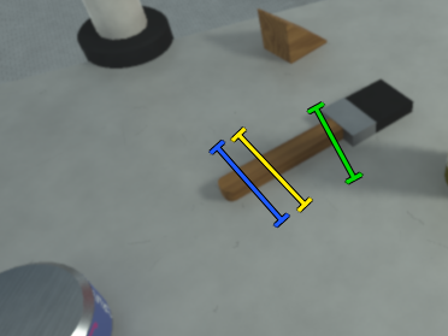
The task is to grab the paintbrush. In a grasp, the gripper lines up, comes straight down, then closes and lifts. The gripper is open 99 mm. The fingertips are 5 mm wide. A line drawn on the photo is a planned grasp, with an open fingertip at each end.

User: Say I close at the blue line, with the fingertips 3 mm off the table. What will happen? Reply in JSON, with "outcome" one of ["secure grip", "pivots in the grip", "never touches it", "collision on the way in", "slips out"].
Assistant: {"outcome": "secure grip"}
